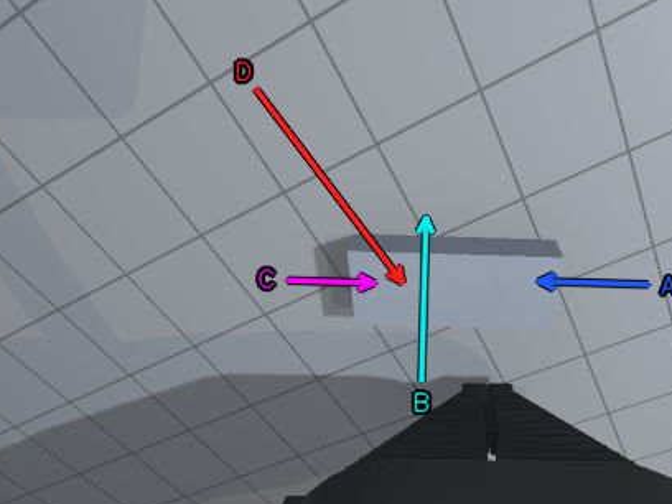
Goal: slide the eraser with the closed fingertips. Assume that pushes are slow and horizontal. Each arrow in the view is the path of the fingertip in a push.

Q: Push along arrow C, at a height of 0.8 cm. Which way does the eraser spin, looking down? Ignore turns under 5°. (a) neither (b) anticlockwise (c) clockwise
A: a
